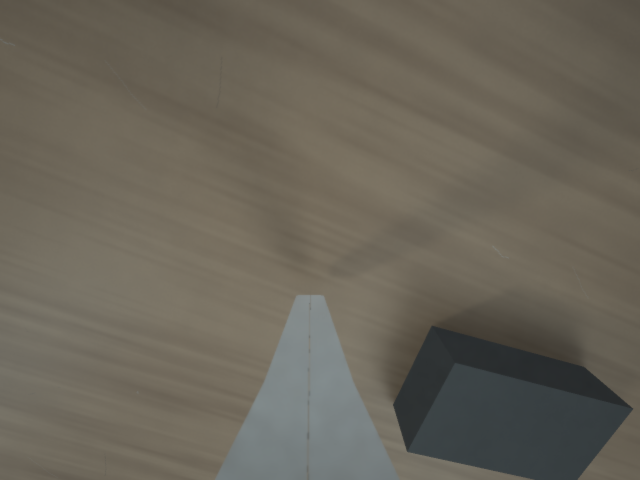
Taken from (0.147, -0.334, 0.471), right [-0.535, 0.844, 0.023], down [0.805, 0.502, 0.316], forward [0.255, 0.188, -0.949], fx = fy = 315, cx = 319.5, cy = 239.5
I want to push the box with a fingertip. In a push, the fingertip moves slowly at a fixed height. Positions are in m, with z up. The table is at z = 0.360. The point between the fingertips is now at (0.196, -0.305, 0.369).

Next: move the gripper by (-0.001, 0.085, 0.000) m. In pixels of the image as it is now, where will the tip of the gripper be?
(485, 394)

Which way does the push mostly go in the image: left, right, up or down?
right

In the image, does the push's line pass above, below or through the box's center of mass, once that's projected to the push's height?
Through it

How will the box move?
It slides along with almost no turn.

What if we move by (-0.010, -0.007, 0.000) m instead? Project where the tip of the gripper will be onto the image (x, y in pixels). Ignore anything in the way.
(307, 268)

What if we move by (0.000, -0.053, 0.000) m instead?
(176, 226)

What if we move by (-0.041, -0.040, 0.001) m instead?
(270, 138)

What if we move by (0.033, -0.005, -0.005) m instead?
(256, 349)

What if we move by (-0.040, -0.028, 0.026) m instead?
(297, 170)
